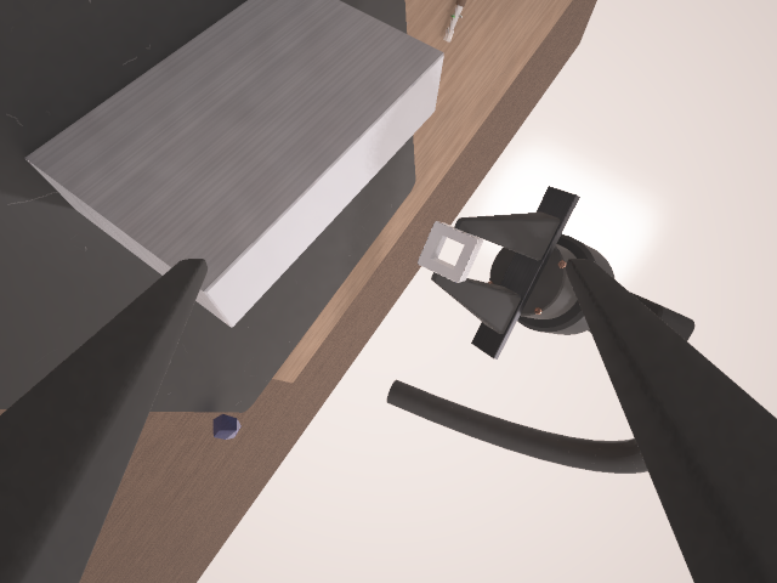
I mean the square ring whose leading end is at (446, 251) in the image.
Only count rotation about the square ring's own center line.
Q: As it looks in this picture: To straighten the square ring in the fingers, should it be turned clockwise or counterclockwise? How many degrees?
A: clockwise, 1 degree
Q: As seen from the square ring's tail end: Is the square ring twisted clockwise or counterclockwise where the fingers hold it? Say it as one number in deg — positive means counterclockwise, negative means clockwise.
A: -1
